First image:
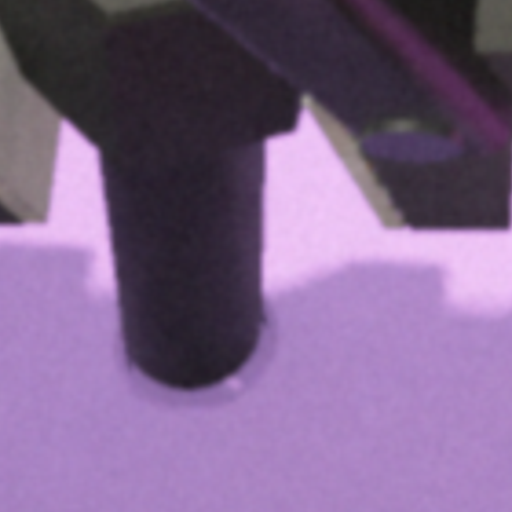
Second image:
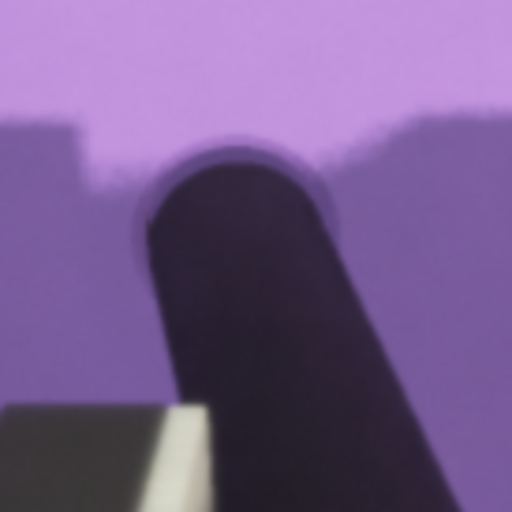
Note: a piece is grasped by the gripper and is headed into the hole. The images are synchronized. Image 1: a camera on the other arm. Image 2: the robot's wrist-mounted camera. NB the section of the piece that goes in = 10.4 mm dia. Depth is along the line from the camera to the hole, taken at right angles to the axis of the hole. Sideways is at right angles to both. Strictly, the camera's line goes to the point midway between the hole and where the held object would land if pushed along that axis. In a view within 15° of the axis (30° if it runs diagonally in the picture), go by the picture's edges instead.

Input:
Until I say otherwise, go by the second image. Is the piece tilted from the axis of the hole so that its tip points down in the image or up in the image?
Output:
up
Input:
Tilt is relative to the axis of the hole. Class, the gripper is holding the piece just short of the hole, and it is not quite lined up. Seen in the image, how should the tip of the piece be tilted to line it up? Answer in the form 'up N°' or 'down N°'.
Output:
down 8°
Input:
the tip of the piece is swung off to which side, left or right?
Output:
left
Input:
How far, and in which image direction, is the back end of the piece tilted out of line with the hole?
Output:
8° to the right
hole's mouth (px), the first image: (195, 337)
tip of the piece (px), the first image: (192, 322)
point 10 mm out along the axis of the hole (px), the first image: (178, 277)
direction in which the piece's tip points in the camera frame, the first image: [-0.16, 0.46, 0.87]
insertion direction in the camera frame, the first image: [-0.04, 0.59, 0.81]
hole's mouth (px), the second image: (236, 237)
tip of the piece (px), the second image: (236, 247)
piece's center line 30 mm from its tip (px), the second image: (311, 461)
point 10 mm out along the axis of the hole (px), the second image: (232, 272)
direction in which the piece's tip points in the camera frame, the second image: [-0.21, -0.33, 0.92]
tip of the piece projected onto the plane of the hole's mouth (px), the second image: (237, 238)
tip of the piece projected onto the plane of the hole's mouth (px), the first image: (196, 337)
